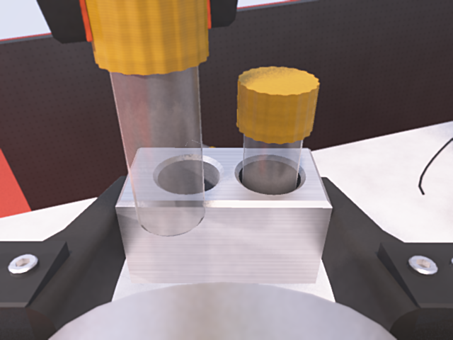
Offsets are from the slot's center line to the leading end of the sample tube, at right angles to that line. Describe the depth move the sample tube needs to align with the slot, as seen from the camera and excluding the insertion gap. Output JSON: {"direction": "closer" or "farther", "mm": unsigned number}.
{"direction": "farther", "mm": 21}

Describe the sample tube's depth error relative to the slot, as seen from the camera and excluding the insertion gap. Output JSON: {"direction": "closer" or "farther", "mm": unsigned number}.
{"direction": "closer", "mm": 21}

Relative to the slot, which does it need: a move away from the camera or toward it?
away

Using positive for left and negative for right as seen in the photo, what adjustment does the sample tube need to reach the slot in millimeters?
-5 mm
